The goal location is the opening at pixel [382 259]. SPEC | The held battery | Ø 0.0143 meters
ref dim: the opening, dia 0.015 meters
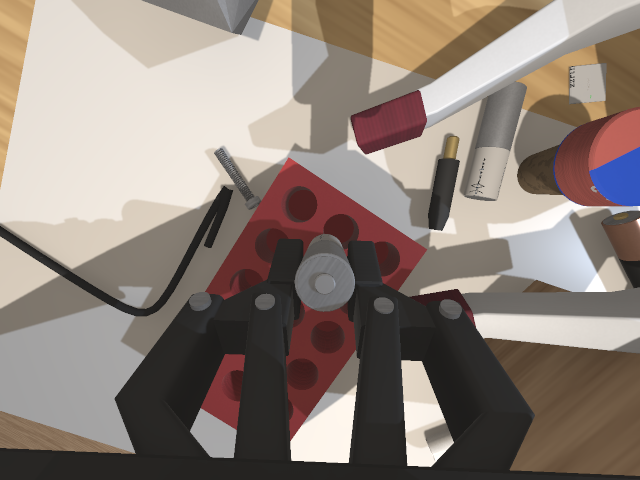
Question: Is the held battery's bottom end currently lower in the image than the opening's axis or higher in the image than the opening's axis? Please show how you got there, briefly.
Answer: Tip at [325, 250], opening at [382, 259]
Gap along the axis ≈ 1.0 mm
Pushed straight in, it lands at [325, 250]
Its miss has a component of 8.3 px up in the image
Scale that way ≈ 2.36 px/mm
Offset = 8.3 / 2.36 = 3.5 mm
Answer: Higher

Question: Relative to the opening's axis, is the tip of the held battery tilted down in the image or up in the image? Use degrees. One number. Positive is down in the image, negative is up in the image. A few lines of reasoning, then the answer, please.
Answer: Tip at [325, 250]
50 mm back along its center line: [324, 283]
If it were straight, that would be at [324, 283]
The difference has a component of 0.0 px down in the image
At about 4.15 px/mm, that's 0.0 / 4.15 = 0.0 mm
Its back end leans asin(0.0 / 50) = 0° that way
Answer: 0

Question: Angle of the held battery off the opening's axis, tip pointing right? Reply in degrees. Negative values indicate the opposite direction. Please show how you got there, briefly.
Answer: Tip at [325, 250]
50 mm back along its center line: [324, 283]
If it were straight, that would be at [324, 283]
The difference has a component of 0.0 px left
At about 4.25 px/mm, that's 0.0 / 4.25 = 0.0 mm
Its back end leans asin(0.0 / 50) = 0° that way
Answer: 0

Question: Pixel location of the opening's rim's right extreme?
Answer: [400, 259]

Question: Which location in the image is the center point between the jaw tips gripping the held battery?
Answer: [325, 259]

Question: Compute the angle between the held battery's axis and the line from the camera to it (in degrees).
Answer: 9 degrees

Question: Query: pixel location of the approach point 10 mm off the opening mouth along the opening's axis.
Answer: [387, 263]

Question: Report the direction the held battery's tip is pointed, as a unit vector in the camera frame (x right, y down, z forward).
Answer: [0.02, -0.11, 0.99]

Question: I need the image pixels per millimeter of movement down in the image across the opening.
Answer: 2.4
